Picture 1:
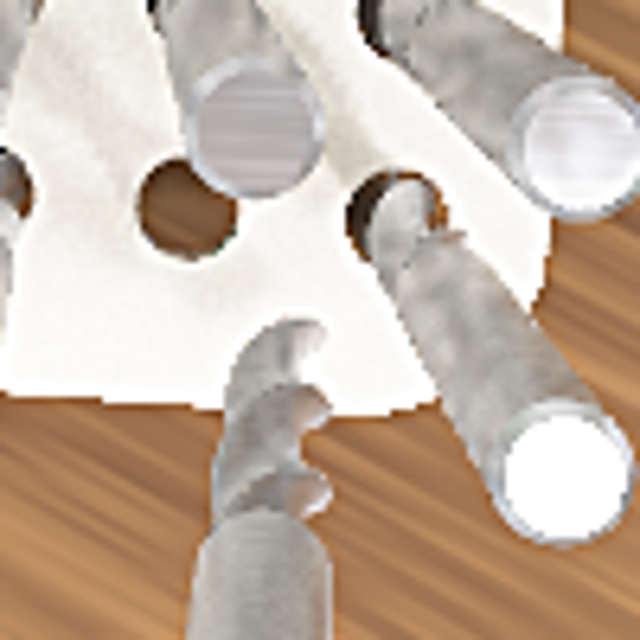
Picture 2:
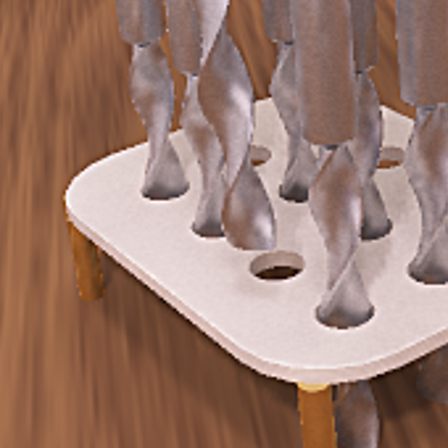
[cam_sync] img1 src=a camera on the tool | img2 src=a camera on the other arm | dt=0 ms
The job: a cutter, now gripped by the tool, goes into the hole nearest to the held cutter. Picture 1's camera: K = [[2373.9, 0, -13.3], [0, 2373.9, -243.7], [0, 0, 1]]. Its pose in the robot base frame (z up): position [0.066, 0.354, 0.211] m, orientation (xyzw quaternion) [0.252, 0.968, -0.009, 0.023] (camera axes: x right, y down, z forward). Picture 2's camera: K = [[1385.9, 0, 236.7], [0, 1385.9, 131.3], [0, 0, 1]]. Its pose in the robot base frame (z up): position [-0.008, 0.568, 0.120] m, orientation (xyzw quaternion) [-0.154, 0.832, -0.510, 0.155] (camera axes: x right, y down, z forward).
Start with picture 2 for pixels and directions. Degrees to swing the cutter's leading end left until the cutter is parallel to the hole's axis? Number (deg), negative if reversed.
3
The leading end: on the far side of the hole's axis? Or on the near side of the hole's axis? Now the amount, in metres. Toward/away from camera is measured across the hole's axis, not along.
Near side, 0.0113 m
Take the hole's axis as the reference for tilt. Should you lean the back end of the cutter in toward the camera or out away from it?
toward
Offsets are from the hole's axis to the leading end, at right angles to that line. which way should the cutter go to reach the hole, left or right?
right
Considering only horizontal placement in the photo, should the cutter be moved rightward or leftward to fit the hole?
It should be moved rightward.
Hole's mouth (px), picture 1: (189, 208)
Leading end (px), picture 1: (282, 346)
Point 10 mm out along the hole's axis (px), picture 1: (193, 230)
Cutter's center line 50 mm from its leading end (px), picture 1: (266, 545)
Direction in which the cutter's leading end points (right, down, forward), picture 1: [0.14, 0.00, 0.99]
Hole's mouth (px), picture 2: (277, 265)
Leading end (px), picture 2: (252, 244)
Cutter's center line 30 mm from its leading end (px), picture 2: (219, 62)
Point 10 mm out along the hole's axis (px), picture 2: (271, 212)
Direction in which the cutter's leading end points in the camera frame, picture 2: [0.16, 0.92, 0.36]
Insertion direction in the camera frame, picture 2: [0.10, 0.90, 0.43]
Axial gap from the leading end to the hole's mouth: 0.0111 m
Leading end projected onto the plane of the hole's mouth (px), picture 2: (258, 305)
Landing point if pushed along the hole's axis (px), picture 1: (272, 316)
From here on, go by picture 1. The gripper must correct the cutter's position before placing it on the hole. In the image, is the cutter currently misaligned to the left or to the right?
To the right
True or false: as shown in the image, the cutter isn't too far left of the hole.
True
